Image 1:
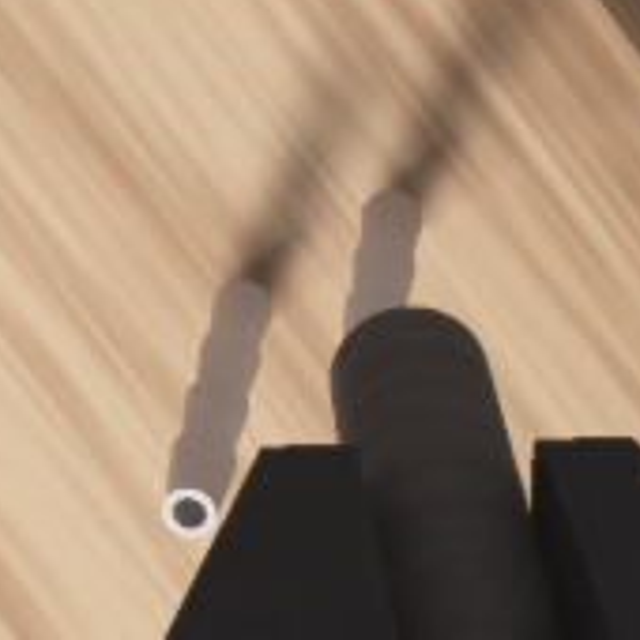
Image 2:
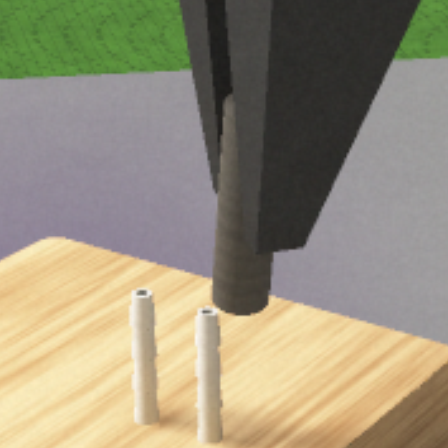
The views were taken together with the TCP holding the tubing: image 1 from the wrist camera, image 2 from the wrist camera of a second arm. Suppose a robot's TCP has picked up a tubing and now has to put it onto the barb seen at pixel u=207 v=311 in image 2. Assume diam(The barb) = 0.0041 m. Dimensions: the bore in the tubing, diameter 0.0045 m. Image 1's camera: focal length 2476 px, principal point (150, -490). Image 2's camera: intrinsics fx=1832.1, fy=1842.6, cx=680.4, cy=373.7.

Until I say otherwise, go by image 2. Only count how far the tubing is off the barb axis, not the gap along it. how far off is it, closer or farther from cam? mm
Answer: closer, 1 mm

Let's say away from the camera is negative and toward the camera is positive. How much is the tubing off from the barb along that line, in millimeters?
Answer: +1 mm

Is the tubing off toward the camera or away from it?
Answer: toward

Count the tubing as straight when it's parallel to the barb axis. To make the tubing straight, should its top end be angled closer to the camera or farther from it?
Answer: It should be angled farther from the camera.

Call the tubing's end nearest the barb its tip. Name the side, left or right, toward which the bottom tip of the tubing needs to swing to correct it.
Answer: right

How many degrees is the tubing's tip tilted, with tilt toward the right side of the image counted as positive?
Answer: -4°

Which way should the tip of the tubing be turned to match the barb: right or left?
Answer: Right

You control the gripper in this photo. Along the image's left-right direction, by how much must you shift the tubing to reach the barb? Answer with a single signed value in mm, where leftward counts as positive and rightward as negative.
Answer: +5 mm
